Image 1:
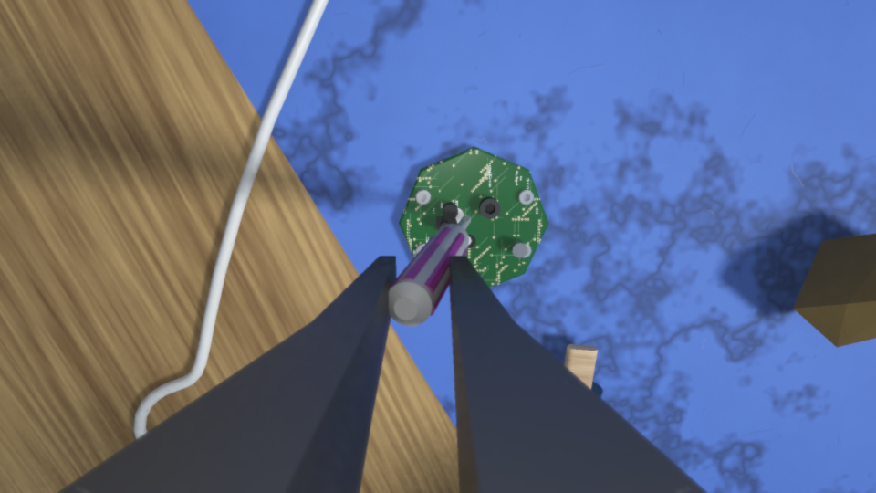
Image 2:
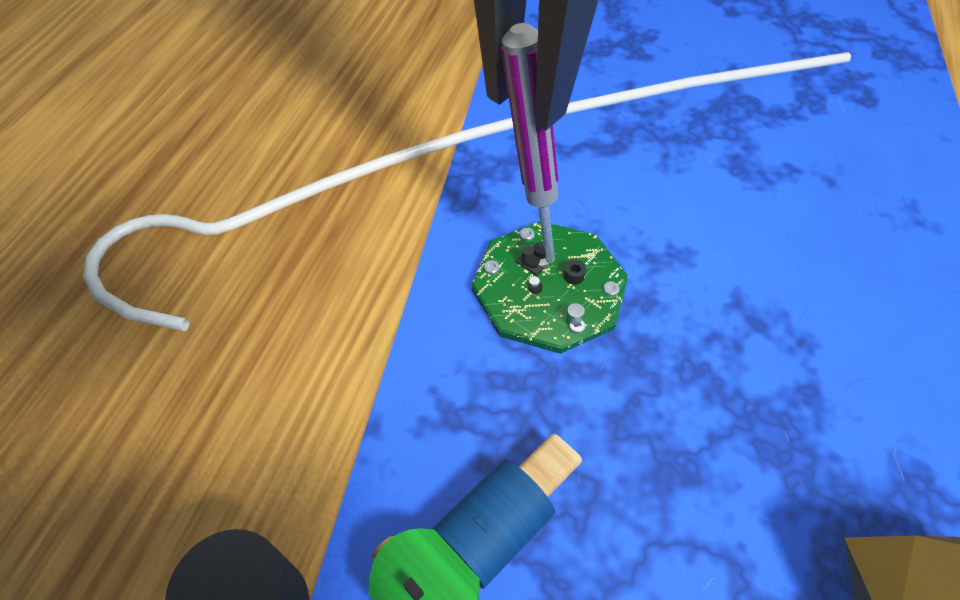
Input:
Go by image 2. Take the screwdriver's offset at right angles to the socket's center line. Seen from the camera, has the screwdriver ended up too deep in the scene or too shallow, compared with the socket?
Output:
Too deep
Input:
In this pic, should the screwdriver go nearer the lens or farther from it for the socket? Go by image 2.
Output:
Nearer
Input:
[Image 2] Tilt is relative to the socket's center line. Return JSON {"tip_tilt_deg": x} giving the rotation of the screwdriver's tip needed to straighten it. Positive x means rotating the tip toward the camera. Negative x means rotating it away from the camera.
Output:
{"tip_tilt_deg": -4}
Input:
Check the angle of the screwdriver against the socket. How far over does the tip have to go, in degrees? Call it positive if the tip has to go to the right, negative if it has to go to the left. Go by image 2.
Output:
-11°
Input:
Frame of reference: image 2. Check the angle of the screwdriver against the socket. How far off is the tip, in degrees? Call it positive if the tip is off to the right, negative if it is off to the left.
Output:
+11°
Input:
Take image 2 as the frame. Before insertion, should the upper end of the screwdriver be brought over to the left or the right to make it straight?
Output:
right
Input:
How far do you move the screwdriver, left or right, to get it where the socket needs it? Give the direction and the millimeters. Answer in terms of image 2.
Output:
10.1 mm right
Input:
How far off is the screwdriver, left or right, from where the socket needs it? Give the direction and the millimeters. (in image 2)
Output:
10.1 mm left
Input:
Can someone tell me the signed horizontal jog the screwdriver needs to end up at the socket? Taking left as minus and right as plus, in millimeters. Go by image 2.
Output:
+10.1 mm
